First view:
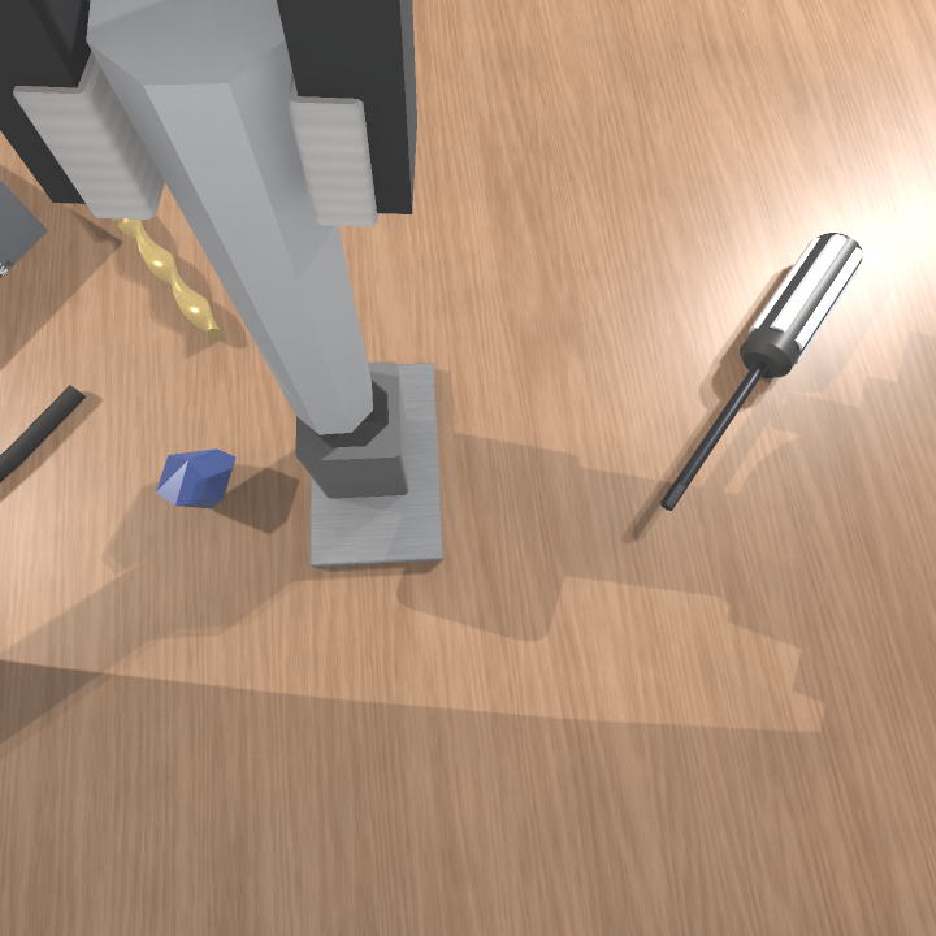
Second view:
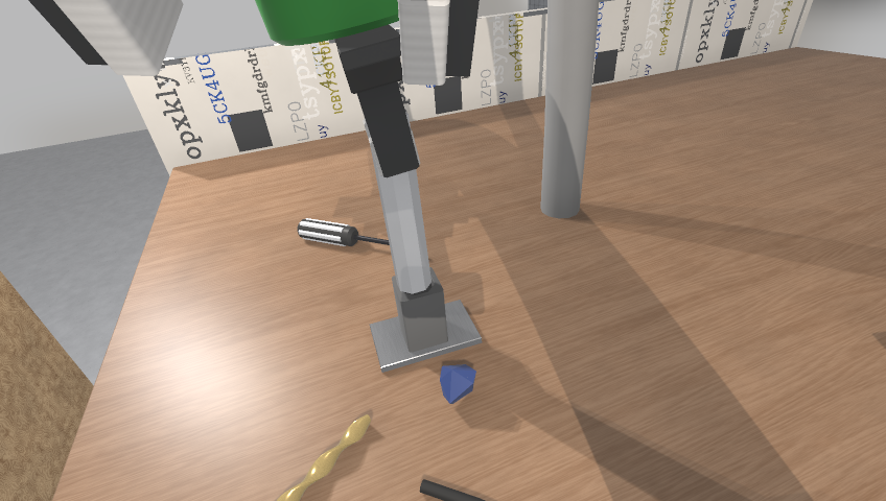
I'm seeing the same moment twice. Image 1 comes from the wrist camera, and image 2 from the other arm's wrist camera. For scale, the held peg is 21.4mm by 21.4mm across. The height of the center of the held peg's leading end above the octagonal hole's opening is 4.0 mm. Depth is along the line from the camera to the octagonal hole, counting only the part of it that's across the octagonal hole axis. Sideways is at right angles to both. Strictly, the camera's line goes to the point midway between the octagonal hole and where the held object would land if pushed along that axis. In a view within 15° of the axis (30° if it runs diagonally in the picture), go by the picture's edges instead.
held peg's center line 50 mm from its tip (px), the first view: x=298, y=301
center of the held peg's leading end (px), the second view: x=414, y=282
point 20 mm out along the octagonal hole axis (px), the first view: x=337, y=381
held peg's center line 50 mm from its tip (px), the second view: x=403, y=216
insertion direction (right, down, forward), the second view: [0.07, 0.82, 0.56]
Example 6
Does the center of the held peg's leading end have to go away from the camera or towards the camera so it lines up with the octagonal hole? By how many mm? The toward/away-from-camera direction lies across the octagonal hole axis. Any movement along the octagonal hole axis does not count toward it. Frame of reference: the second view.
away, 3.8 mm
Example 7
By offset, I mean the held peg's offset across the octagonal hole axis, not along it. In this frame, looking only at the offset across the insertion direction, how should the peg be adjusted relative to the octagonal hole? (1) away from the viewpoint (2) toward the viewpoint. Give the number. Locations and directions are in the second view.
1
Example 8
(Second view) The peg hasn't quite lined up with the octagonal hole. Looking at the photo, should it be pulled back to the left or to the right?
It should be pulled back to the right.
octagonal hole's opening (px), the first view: x=348, y=410
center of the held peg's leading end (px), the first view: x=334, y=397
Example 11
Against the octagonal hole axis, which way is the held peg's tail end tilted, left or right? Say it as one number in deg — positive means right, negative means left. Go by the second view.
-1.0
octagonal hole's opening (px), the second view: x=416, y=283
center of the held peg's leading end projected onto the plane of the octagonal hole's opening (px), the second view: x=414, y=287
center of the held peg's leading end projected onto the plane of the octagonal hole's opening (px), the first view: x=336, y=403
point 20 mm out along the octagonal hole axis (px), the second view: x=413, y=259
